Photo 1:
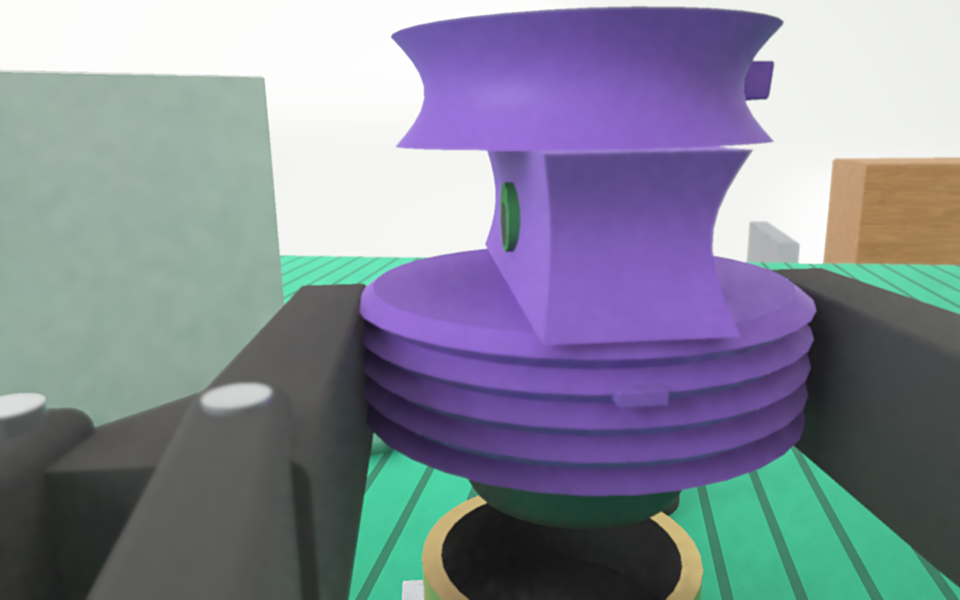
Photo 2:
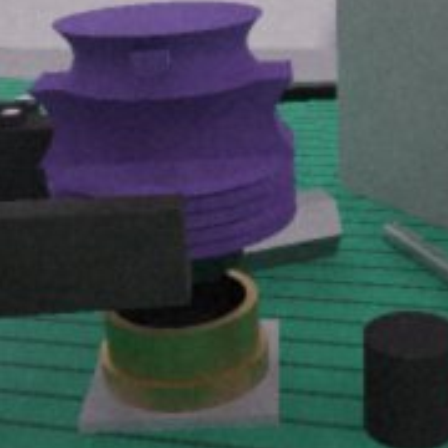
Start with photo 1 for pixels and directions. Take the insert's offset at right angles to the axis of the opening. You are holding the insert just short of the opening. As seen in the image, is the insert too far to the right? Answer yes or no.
Yes
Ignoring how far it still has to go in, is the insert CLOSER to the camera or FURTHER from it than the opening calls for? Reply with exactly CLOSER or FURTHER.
FURTHER
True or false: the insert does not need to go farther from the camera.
True
